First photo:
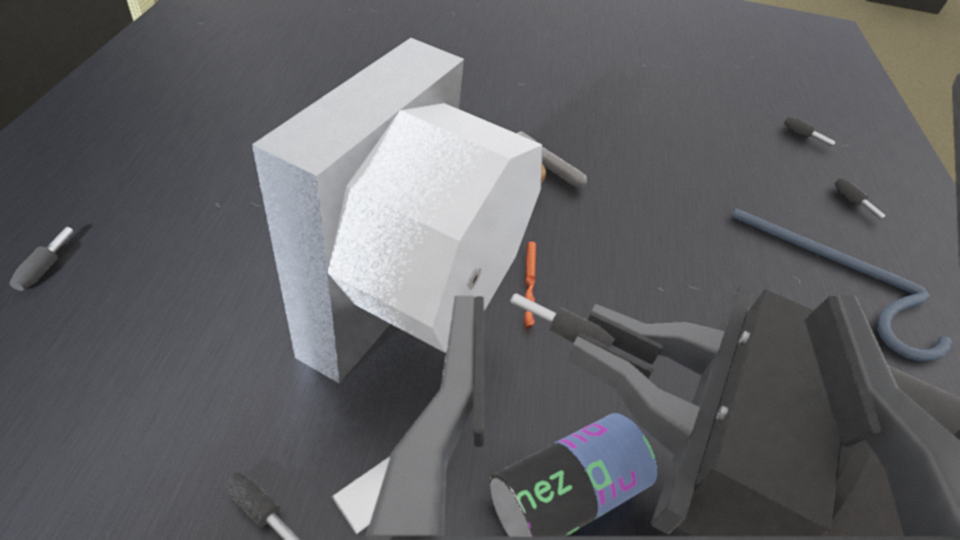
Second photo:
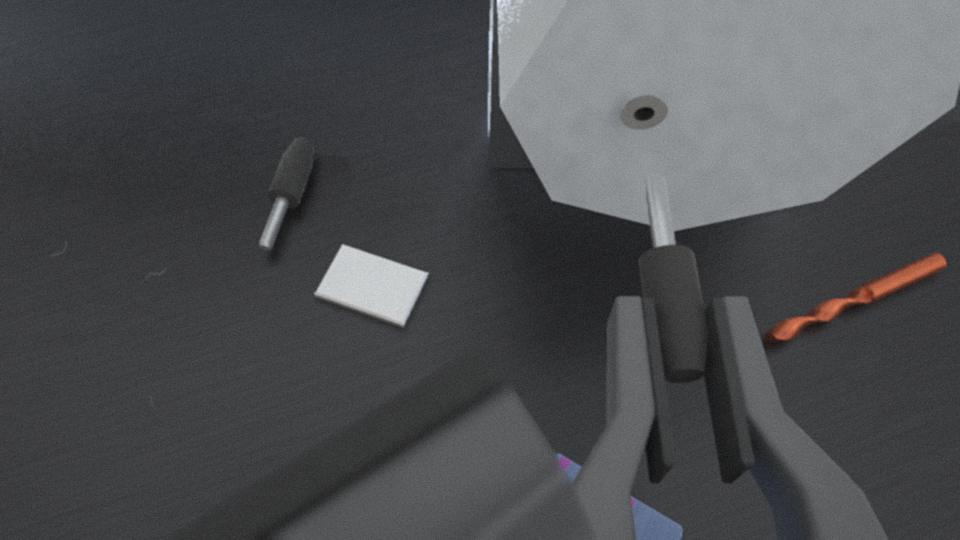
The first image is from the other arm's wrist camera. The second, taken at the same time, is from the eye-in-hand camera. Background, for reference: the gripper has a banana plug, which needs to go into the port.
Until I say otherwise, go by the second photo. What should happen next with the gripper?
It's lined up and straight, so push it straight in.
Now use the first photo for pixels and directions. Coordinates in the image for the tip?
[512, 297]
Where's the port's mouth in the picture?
[475, 279]
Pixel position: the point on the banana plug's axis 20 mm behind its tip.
[560, 321]
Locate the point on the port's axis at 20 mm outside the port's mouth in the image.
[521, 302]
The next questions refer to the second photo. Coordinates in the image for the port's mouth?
[644, 113]
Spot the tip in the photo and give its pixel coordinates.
[654, 178]
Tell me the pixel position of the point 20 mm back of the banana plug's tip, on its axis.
[667, 268]
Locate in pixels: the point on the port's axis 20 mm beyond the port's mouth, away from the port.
[656, 194]
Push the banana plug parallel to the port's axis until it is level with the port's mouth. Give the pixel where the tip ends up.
[644, 114]
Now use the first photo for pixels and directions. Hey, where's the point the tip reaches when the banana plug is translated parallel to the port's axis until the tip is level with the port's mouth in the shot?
[475, 279]
